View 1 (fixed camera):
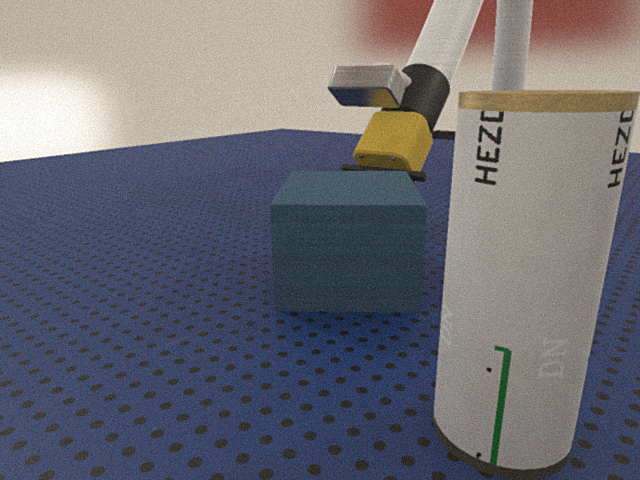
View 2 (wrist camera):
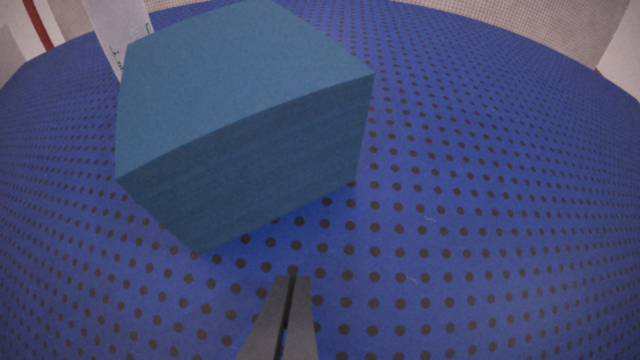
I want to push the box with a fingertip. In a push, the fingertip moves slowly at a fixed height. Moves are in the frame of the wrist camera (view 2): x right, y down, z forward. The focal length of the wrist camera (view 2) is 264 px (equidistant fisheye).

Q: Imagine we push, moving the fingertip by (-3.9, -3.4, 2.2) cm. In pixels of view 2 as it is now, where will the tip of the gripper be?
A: (220, 192)

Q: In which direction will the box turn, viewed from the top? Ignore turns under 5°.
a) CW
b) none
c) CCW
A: a

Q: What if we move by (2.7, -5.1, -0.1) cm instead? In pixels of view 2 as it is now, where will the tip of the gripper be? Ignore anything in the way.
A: (363, 151)

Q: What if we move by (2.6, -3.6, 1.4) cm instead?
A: (355, 190)

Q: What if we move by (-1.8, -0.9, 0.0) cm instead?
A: (249, 256)
